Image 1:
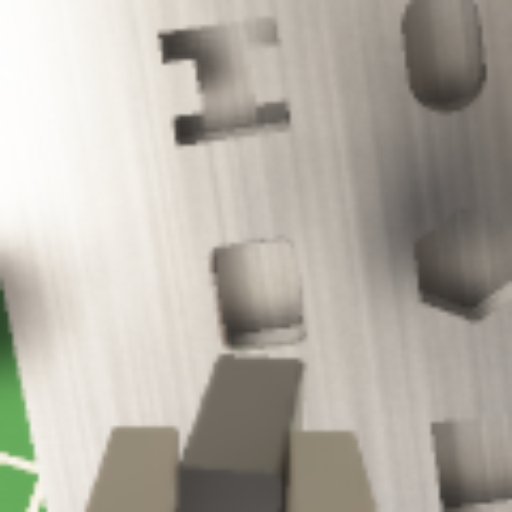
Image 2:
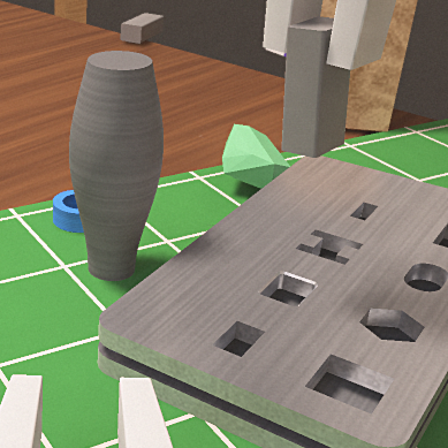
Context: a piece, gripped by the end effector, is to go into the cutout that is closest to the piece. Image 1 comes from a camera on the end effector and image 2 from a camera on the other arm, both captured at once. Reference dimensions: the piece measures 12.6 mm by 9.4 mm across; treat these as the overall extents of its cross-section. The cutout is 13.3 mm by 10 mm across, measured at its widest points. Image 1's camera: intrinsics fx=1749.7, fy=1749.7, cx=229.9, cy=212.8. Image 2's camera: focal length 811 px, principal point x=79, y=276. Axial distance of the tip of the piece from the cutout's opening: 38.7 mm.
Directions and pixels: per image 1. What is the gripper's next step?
Swing the piece's back end 6° to the right, pivoting on its tip. Twist it 10° anticlockwise, as seen from its back end. Then guide it straight in.
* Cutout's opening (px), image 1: x=258, y=295
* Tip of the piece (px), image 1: x=258, y=413
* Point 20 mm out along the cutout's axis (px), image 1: x=259, y=350
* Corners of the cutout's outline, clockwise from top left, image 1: x=210, y=251, x=290, y=239, x=305, y=339, x=226, y=350
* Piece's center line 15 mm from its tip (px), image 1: x=242, y=474
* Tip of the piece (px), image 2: x=312, y=146
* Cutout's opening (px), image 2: x=288, y=288
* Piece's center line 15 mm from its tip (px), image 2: x=317, y=82
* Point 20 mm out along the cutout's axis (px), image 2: x=300, y=218
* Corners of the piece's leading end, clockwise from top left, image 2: x=279, y=150, x=310, y=135, x=345, y=143, x=315, y=158
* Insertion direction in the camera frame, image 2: [-0.01, 0.85, 0.52]
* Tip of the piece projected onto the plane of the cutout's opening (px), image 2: x=287, y=287
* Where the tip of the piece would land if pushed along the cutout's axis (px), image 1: x=257, y=295
